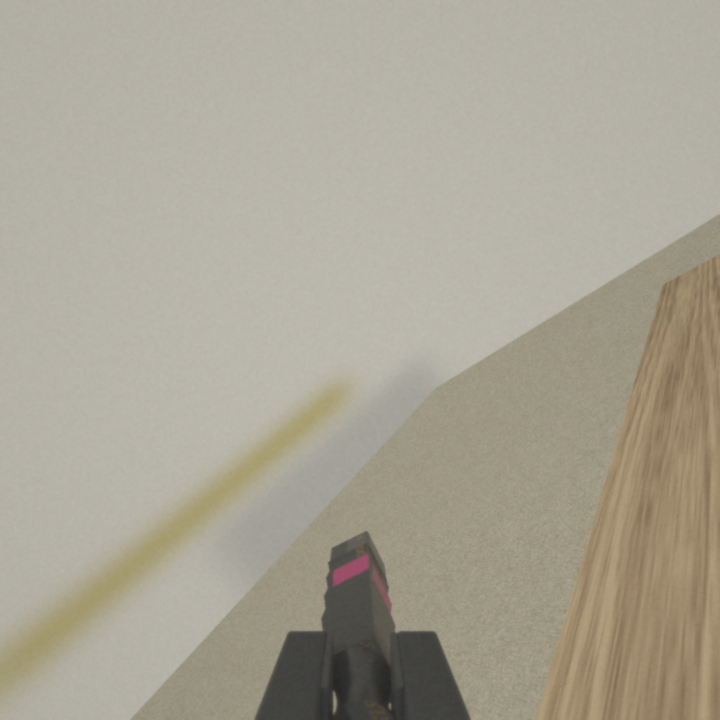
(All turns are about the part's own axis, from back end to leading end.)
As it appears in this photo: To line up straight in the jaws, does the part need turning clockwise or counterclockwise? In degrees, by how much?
clockwise, 26°
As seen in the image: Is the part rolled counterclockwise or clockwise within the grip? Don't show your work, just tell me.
counterclockwise
